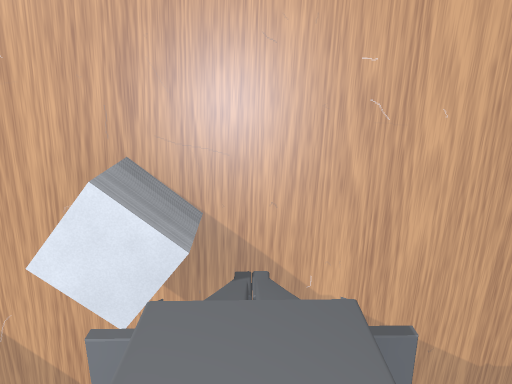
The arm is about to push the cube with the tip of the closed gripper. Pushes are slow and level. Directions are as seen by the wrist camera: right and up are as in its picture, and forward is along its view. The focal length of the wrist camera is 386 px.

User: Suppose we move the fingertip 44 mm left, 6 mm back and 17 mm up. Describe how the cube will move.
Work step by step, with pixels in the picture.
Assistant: The push goes from (251, 283) to (150, 247).
In the picture, it goes mostly left.
The center of mass is at (125, 237).
The push's line passes through the center of mass.
Pushing left, through the center of mass, slides it with almost no turn.
Answer: It slides along with almost no turn.
